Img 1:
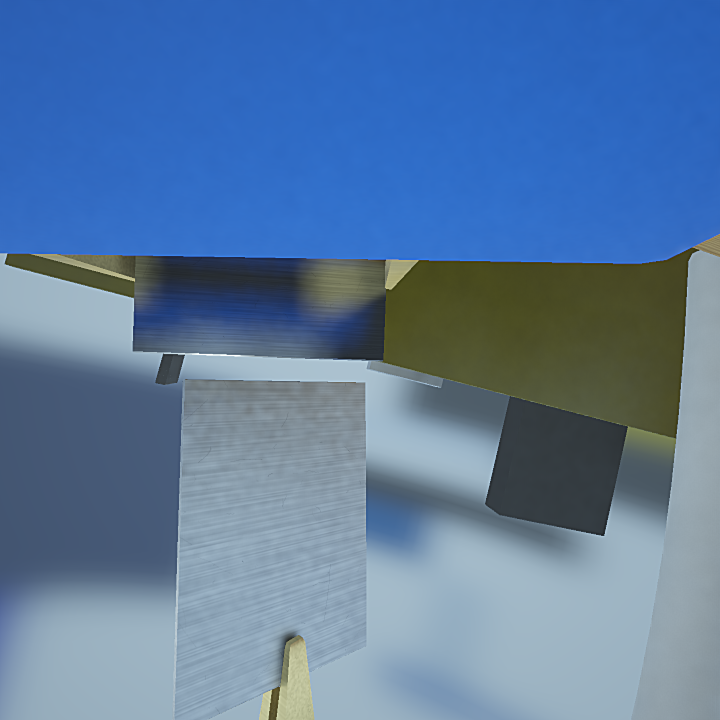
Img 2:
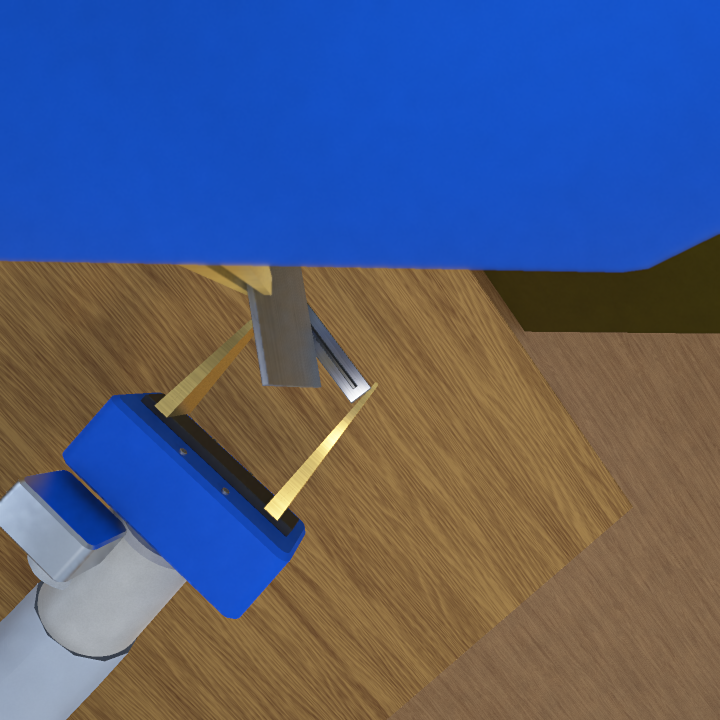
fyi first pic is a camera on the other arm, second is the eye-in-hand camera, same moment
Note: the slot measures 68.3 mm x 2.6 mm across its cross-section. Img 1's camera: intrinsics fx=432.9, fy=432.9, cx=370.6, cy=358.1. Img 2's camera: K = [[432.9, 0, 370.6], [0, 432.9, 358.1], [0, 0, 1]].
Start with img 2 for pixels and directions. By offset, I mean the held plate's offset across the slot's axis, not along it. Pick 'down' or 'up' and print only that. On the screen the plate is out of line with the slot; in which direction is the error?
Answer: up

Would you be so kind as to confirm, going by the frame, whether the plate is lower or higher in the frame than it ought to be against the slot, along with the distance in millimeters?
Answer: Higher, 5.5 mm

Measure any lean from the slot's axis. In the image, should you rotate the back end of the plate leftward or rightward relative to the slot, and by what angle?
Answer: Rightward, 5°

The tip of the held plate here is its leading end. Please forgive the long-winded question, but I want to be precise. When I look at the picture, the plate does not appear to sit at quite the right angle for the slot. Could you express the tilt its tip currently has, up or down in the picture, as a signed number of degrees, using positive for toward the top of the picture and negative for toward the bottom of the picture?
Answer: +2°

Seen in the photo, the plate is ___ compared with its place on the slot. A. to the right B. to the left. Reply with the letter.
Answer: B

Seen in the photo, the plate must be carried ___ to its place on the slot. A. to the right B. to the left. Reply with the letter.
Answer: A

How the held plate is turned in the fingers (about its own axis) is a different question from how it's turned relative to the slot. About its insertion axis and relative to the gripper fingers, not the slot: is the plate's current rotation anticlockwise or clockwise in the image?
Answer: anticlockwise

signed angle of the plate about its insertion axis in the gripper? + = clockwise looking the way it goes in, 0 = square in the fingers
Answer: -11°

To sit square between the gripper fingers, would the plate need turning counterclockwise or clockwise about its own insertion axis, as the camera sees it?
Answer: Clockwise

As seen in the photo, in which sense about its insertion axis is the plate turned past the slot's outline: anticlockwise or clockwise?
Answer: clockwise
